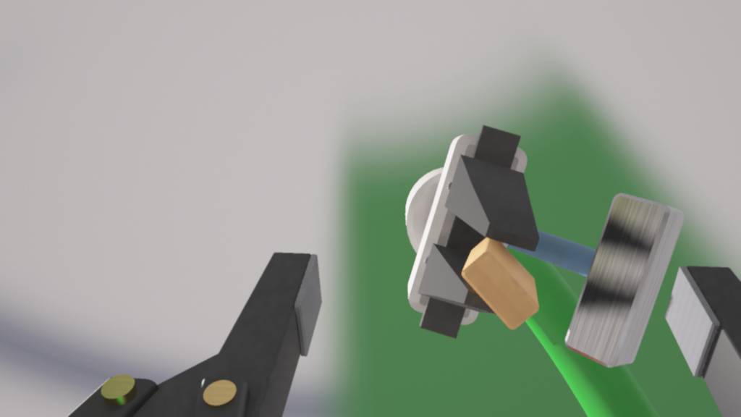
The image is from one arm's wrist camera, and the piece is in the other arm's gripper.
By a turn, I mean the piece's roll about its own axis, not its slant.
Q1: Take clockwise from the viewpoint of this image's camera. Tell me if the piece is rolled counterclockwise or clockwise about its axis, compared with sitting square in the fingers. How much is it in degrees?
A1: Clockwise, 31 degrees
